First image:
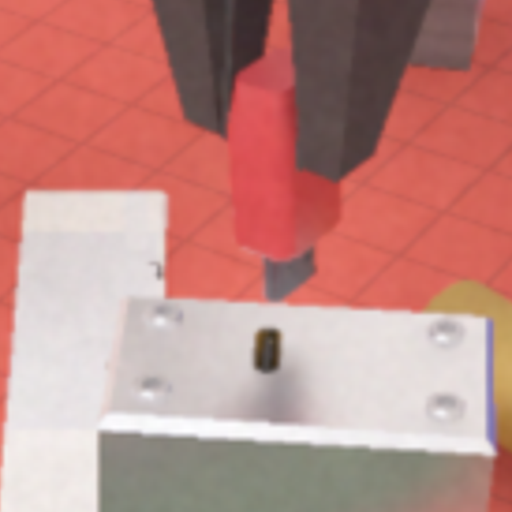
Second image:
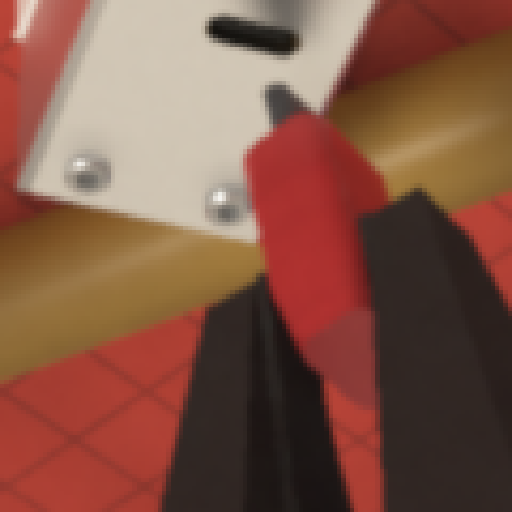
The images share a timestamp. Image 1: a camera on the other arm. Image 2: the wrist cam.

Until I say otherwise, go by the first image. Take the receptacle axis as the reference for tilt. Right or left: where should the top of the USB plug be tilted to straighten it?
right
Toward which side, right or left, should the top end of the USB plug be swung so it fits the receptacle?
right
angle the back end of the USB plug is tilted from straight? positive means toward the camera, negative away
-2°
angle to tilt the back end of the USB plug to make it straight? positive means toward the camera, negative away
+2°
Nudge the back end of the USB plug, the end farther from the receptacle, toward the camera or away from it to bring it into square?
Toward the camera
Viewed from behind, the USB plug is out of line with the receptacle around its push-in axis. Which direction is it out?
Clockwise
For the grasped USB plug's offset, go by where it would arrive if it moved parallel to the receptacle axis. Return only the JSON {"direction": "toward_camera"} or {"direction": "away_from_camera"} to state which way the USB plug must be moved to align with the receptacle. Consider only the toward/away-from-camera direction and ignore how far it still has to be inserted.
{"direction": "toward_camera"}
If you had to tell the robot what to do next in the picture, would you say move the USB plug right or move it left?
I'd say move it left.
